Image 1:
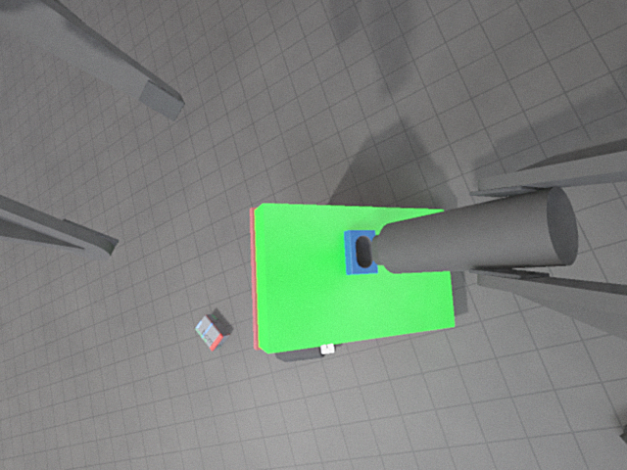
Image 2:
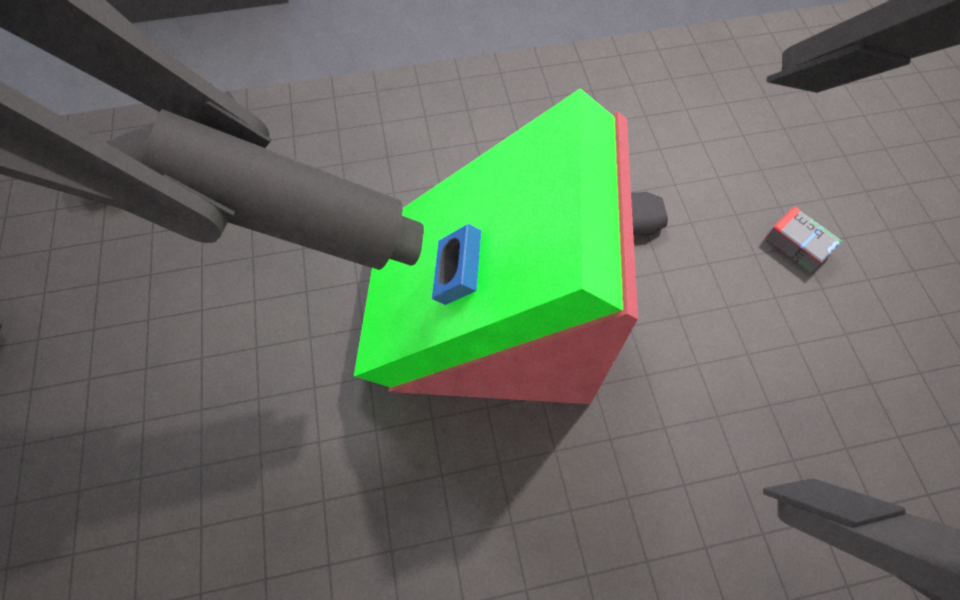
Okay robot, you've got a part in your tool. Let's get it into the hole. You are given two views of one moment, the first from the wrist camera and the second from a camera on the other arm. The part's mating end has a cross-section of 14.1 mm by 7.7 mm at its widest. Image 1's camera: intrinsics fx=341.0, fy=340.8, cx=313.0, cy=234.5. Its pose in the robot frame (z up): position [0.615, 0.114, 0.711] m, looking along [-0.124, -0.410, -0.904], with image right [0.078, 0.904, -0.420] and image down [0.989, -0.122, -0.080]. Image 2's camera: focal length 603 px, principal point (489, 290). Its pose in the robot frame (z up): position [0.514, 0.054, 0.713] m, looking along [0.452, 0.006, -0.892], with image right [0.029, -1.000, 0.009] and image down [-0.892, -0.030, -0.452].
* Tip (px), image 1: (378, 250)
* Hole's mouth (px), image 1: (364, 251)
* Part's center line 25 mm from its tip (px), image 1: (423, 244)
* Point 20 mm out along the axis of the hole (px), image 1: (388, 248)
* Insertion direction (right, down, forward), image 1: [-0.39, 0.12, 0.91]
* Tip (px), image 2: (417, 244)
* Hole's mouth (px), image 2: (449, 260)
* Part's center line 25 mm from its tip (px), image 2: (336, 216)
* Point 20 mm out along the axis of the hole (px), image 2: (395, 234)
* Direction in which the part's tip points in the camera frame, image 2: [0.84, 0.28, 0.46]
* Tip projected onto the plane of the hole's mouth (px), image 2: (449, 260)
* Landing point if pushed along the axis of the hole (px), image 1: (363, 252)

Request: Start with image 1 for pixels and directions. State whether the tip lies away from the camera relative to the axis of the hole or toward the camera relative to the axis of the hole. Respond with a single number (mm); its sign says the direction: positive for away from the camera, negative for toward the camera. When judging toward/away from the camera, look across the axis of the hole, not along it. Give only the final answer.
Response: -0.2

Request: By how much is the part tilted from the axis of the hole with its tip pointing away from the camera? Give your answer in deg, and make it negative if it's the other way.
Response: -10

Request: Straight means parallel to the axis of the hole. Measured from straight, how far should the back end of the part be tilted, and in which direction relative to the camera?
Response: 10°, toward the camera

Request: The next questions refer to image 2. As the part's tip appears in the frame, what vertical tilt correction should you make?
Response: Tip tilted down

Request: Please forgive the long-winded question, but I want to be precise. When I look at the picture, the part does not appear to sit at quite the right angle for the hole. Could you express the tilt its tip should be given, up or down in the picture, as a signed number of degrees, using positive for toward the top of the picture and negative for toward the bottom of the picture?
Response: -6°
